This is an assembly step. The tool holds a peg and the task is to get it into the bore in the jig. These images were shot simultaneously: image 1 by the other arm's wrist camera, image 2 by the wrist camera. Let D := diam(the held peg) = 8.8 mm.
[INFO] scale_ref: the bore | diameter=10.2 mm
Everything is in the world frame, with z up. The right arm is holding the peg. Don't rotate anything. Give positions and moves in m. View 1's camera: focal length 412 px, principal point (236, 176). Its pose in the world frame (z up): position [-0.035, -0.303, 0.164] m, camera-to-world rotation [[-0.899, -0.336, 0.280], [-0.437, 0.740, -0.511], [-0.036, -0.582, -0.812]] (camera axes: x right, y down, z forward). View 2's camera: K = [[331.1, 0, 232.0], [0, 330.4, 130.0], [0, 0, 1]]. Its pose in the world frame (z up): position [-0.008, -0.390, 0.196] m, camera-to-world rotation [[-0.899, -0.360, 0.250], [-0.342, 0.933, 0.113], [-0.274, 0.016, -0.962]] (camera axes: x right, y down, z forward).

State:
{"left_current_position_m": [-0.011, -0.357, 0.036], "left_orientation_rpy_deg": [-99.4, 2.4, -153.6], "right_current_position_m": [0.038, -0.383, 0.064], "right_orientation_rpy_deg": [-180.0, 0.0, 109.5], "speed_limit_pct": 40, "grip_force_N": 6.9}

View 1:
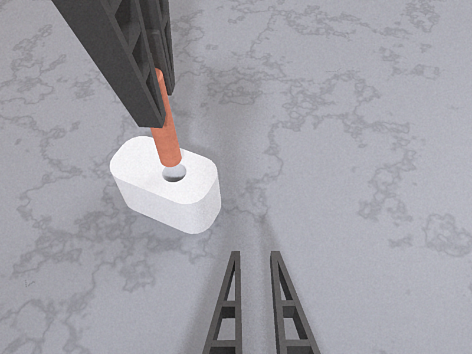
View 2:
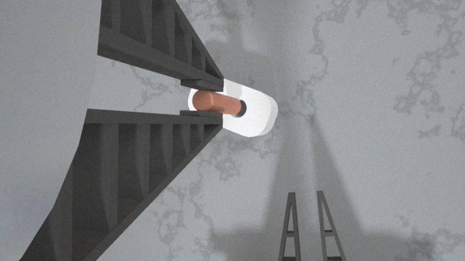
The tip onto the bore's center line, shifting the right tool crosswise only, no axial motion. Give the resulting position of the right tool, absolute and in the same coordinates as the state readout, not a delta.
[0.038, -0.383, 0.064]
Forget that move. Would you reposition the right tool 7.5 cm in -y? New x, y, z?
[0.038, -0.458, 0.064]
